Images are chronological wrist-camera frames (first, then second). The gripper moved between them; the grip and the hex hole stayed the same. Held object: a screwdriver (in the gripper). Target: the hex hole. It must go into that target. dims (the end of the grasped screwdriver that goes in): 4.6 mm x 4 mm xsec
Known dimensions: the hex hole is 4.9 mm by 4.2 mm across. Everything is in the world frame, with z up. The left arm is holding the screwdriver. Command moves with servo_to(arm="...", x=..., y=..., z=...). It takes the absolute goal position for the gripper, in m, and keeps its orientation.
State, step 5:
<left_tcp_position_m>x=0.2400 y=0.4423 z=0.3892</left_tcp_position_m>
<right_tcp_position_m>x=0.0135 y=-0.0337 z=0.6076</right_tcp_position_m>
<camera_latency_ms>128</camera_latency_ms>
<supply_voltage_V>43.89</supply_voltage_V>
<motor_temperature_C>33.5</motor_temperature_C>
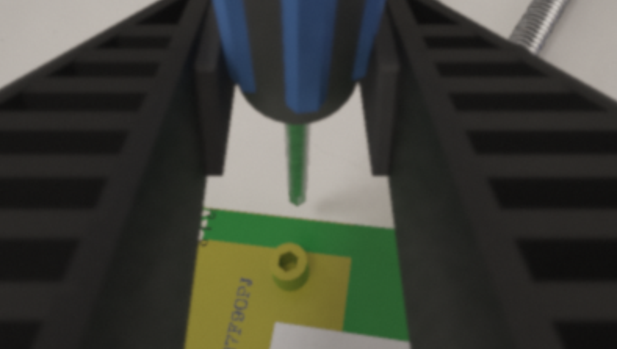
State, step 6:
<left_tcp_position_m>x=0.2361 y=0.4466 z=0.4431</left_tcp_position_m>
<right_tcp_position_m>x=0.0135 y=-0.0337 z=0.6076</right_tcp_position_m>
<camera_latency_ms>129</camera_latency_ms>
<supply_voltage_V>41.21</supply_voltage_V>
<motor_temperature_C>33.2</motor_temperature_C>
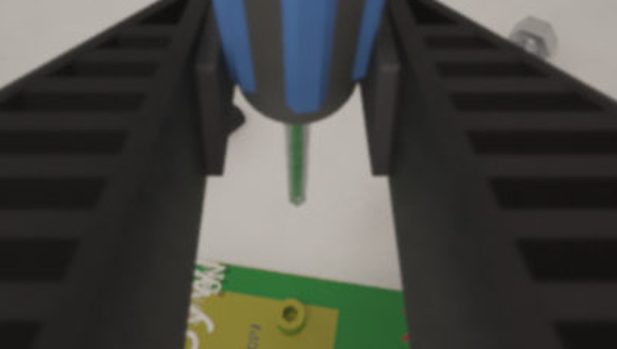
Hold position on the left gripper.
servo_to(arm="left", x=0.2361, y=0.4466, z=0.4431)
